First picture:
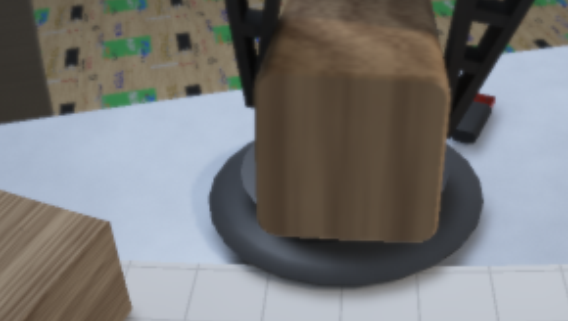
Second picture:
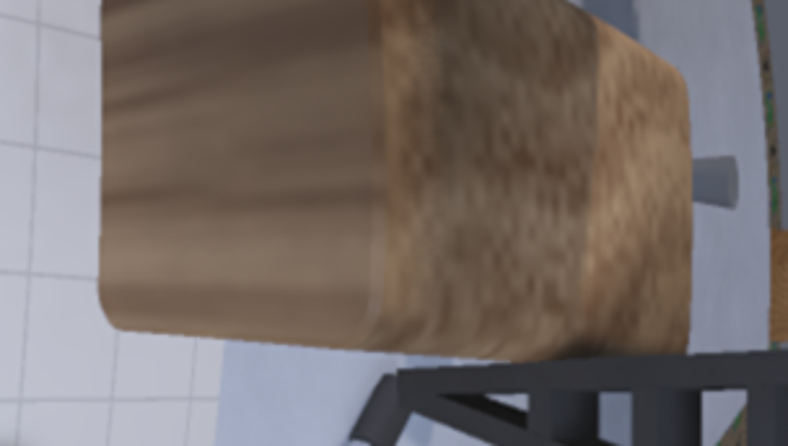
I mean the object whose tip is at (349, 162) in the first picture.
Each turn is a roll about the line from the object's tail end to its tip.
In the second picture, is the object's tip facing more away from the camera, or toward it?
away

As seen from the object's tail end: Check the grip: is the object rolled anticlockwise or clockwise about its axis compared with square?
clockwise
